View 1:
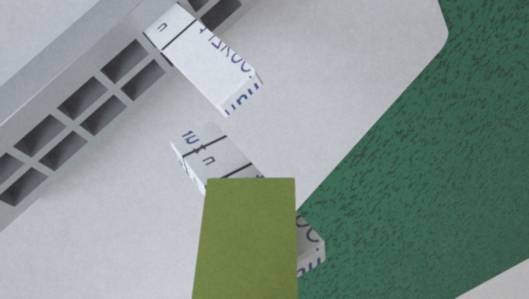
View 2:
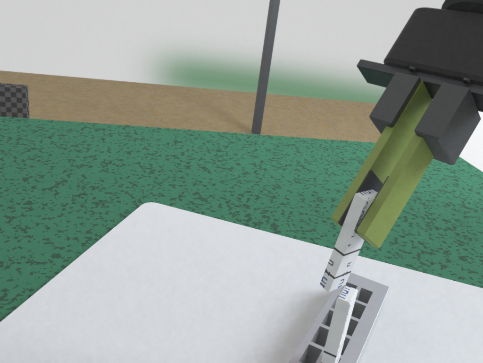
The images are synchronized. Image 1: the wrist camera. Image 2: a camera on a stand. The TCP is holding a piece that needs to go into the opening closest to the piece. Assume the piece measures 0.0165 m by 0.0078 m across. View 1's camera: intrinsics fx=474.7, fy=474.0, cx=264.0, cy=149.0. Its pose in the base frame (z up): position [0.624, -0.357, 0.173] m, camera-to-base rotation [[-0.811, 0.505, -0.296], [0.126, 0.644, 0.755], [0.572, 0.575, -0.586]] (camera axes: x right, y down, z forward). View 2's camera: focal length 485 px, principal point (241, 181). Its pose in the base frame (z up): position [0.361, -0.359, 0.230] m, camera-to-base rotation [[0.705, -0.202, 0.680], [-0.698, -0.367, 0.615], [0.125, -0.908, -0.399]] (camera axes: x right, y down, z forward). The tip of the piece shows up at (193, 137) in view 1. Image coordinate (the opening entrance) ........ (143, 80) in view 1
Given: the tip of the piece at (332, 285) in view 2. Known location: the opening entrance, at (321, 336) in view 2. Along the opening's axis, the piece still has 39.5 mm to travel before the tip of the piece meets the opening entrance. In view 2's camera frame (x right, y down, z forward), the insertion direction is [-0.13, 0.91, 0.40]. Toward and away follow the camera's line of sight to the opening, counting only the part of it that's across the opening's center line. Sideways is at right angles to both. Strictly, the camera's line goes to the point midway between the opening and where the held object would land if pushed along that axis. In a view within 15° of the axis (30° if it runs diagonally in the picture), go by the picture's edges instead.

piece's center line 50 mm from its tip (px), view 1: (267, 227)
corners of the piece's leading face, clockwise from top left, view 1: (171, 139), (209, 122), (213, 135), (176, 152)
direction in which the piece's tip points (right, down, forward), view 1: [-0.52, -0.52, 0.68]
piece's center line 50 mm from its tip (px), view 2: (359, 218)
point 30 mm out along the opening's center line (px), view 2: (331, 298)
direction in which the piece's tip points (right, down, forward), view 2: [-0.24, 0.87, 0.43]
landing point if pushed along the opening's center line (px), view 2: (320, 335)
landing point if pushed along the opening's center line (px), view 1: (145, 82)
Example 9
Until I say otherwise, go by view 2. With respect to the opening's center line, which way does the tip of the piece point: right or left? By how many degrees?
left, 7°
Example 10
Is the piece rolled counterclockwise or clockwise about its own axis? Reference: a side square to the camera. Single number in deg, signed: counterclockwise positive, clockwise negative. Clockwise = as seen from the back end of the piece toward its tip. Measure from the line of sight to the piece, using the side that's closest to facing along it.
-28
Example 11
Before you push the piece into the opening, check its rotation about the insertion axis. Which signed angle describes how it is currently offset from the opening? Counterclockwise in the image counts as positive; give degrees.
-22°
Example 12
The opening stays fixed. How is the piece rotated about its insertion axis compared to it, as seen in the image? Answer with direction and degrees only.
clockwise 22 degrees
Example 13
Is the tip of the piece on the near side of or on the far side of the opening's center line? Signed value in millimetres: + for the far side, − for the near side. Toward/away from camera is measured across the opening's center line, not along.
0.2
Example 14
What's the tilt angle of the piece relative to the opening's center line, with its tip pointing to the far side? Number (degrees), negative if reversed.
1
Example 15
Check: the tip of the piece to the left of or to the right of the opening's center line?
left
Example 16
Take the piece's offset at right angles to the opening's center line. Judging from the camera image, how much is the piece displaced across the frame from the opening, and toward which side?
1.2 mm toward the left
